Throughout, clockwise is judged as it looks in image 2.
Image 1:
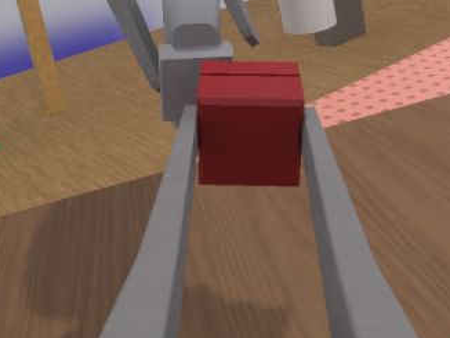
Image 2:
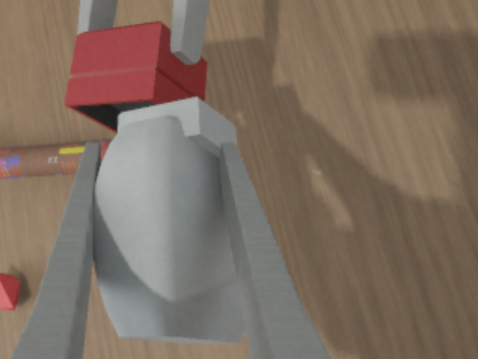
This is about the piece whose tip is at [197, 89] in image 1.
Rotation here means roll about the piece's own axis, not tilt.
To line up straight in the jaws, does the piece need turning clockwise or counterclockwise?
clockwise
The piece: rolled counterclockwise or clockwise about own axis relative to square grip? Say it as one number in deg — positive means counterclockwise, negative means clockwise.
30
